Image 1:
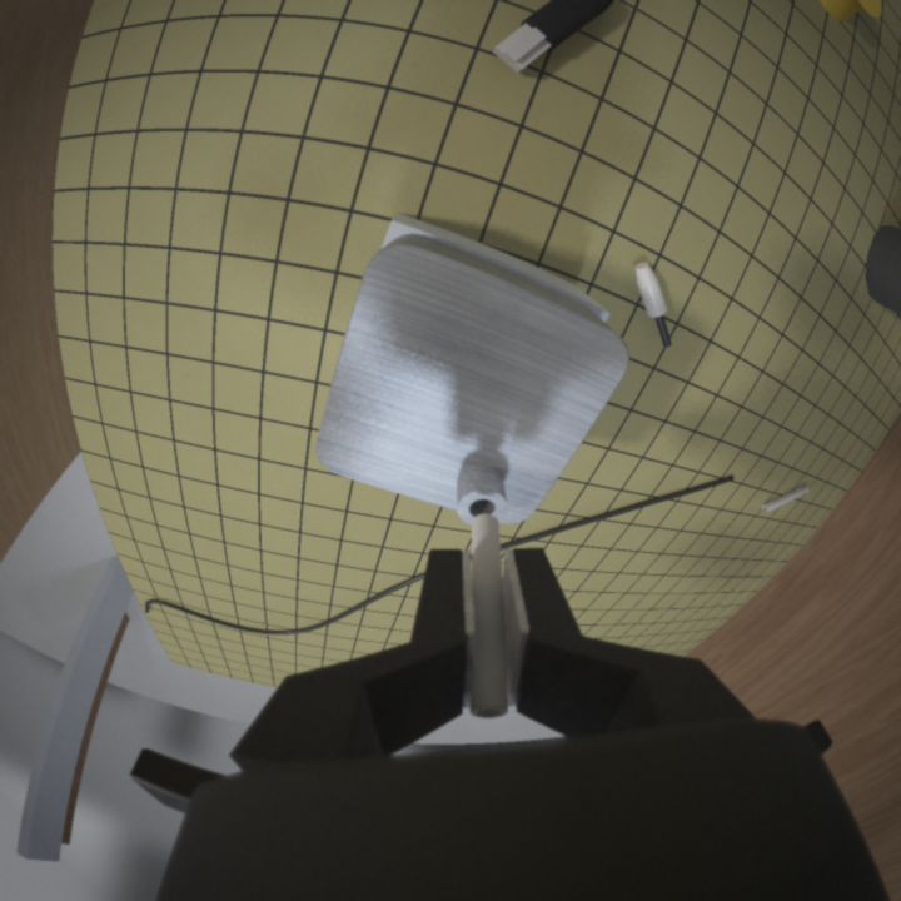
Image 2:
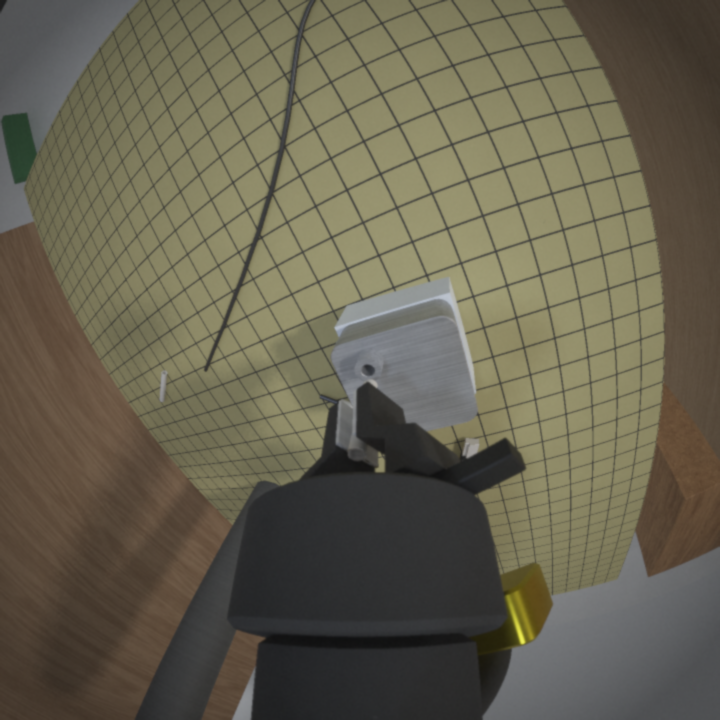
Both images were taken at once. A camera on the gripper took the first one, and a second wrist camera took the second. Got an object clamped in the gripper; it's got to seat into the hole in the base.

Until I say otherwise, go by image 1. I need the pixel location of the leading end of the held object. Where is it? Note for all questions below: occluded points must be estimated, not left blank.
(485, 523)

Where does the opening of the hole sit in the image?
(482, 509)

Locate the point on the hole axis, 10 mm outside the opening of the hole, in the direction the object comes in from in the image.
(484, 536)

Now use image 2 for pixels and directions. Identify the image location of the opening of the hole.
(367, 370)

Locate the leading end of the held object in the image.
(370, 385)

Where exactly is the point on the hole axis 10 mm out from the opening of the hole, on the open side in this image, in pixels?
(364, 381)

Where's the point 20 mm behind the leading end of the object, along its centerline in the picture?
(365, 410)

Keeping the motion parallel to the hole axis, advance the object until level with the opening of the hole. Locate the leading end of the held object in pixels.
(372, 375)

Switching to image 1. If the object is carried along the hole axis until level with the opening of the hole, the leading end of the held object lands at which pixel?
(483, 499)

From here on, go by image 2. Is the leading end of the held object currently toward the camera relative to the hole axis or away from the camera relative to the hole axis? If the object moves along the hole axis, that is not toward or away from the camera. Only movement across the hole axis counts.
Away

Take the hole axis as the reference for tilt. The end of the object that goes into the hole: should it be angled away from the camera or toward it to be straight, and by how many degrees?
Toward the camera, 2°

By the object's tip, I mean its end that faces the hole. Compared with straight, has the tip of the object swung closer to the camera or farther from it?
farther

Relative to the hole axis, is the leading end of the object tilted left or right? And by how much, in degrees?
1° left
